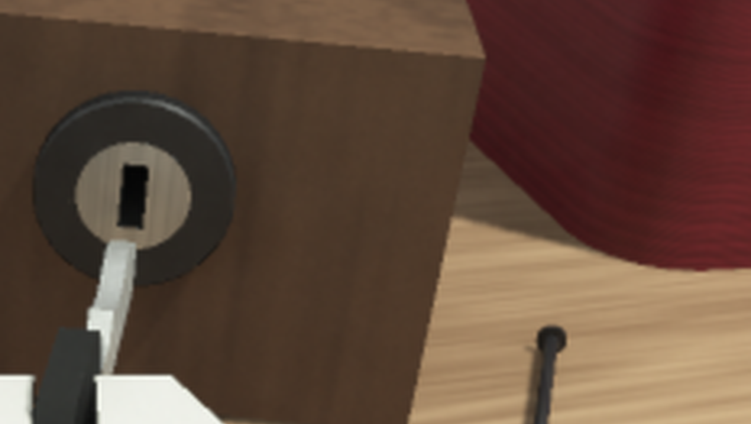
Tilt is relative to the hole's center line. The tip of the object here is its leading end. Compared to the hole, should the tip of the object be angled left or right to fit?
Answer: Left.
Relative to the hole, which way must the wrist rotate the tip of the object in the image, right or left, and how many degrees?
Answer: Left, 3.5 degrees
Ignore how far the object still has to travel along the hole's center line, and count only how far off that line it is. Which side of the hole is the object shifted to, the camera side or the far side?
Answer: The camera side, 1 mm.
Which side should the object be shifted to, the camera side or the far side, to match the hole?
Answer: The far side, 1 mm.
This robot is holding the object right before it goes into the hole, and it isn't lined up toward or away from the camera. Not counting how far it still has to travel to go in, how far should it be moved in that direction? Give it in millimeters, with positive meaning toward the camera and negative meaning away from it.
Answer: -1 mm
